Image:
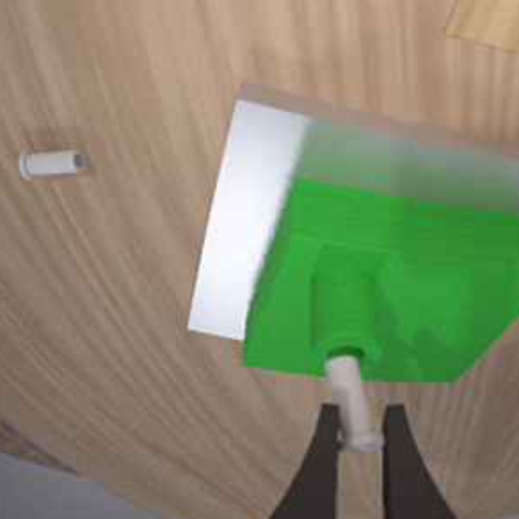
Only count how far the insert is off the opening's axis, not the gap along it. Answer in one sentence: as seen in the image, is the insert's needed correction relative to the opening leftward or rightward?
Its needed correction is rightward.
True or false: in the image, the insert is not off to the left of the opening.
False
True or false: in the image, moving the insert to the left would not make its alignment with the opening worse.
False
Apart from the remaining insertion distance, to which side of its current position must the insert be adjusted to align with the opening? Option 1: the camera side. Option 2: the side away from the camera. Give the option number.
2
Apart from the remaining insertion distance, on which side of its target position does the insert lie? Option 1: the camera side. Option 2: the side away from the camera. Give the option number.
1
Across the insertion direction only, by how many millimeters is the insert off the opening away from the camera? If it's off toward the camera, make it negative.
-5.2 mm
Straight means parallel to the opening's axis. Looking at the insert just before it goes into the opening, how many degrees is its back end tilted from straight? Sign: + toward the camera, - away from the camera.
-6°
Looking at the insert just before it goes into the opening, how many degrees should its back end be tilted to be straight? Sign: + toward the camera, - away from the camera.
+6°
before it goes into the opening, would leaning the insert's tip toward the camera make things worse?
yes
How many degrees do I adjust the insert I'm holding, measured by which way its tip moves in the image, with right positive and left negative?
9°
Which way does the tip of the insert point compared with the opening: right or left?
Left
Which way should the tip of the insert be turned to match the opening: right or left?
Right
